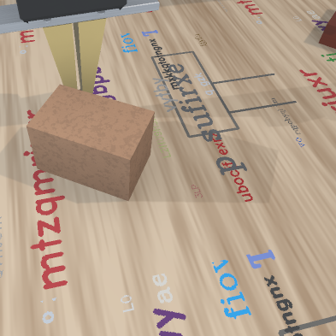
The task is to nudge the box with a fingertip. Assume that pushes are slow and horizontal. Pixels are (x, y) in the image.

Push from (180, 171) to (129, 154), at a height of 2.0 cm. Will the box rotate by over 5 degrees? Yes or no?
No
